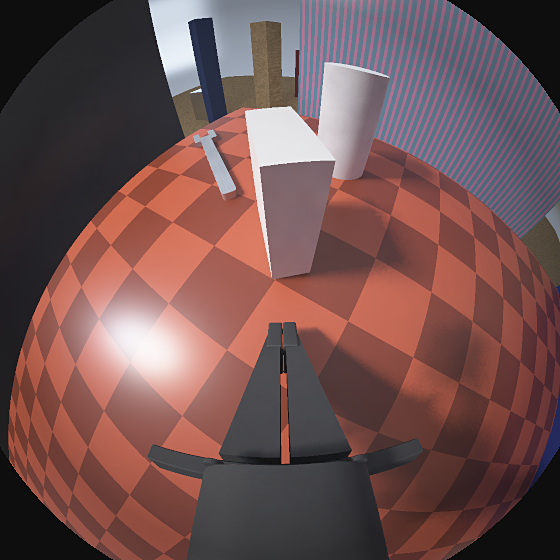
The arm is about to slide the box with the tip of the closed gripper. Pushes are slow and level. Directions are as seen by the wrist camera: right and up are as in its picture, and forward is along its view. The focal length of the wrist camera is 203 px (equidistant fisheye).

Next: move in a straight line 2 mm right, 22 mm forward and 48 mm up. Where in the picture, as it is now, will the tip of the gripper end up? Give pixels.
(285, 255)

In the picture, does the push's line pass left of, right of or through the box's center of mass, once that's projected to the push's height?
Through it

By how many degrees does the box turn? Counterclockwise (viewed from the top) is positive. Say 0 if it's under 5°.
0

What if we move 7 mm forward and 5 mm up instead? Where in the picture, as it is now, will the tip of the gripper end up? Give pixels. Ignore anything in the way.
(282, 324)

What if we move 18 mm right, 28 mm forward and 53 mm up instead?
(307, 250)
